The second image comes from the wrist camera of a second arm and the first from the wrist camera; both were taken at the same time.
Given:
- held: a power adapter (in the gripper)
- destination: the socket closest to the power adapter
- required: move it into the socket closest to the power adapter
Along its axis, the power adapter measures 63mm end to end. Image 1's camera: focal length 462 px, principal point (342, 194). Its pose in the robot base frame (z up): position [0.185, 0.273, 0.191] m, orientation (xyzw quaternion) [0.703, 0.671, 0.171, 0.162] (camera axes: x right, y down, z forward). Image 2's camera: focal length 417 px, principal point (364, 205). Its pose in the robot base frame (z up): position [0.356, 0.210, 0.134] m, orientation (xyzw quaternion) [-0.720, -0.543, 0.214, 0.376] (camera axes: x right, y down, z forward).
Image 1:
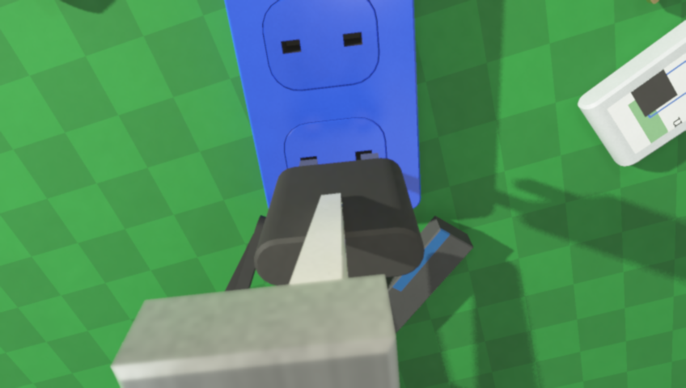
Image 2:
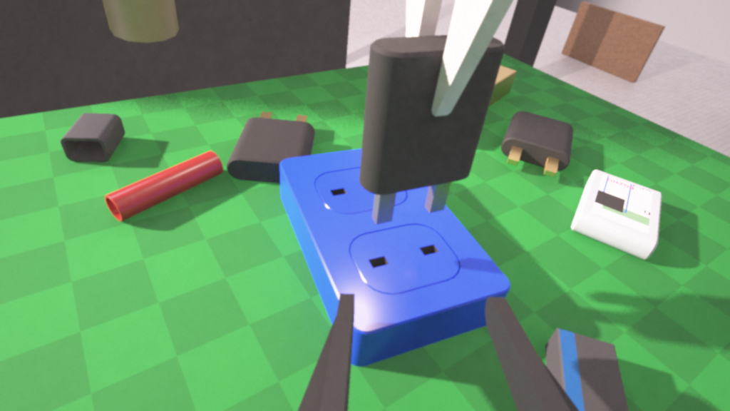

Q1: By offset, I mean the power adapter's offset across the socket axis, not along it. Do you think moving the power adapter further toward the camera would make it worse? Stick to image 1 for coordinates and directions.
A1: Yes

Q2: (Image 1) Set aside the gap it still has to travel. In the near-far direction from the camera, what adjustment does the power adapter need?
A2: Move it farther from the camera.

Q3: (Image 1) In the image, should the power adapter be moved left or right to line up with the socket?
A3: Left

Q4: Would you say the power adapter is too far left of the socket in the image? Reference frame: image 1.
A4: No

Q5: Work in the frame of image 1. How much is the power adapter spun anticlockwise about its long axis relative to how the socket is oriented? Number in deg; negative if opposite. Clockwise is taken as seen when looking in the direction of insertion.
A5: 0.0
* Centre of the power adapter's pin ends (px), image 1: (339, 161)
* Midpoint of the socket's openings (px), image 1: (336, 158)
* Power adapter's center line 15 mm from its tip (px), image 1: (339, 178)
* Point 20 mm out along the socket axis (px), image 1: (337, 180)
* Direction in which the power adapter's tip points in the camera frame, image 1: [0.00, -0.44, 0.90]
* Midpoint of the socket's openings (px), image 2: (404, 255)
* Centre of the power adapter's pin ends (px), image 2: (408, 215)
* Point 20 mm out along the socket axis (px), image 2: (413, 216)
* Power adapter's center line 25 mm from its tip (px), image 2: (419, 157)
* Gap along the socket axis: 16 mm
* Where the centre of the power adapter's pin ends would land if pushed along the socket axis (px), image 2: (402, 245)
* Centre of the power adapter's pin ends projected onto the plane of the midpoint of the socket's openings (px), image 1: (338, 145)

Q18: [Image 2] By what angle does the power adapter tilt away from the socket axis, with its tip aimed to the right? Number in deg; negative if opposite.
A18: 1.4
